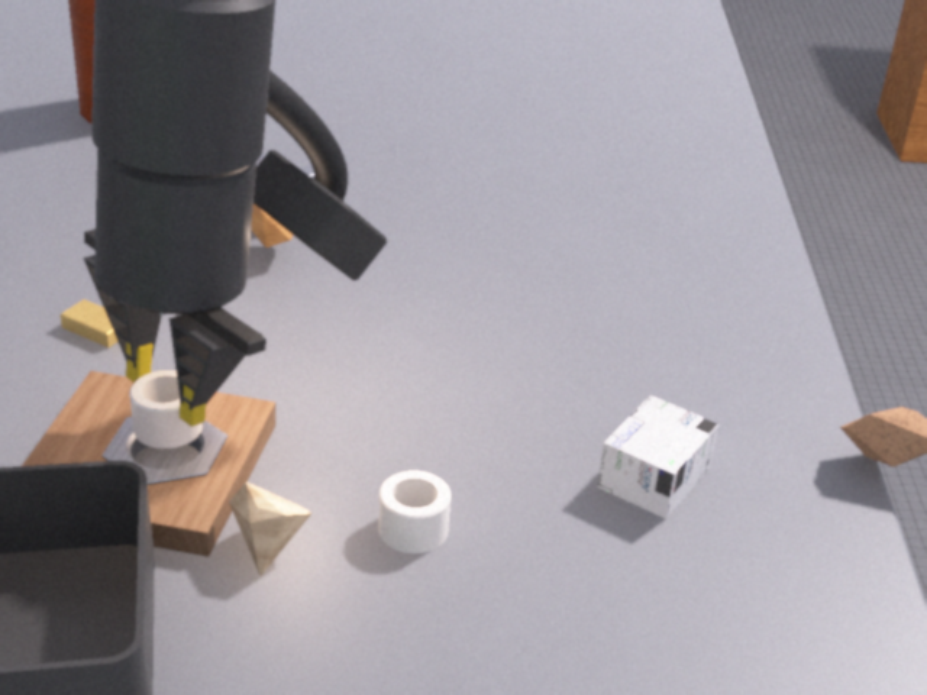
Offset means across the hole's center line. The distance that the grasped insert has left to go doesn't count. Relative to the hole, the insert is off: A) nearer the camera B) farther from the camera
B
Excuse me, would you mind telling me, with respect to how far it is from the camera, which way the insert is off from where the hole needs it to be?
Too far from the camera
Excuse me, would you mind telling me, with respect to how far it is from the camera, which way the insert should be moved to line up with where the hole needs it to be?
Nearer the camera
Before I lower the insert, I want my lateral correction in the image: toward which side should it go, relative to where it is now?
The left.
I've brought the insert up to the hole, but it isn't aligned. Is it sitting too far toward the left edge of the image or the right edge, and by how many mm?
The right edge, 1.6 mm
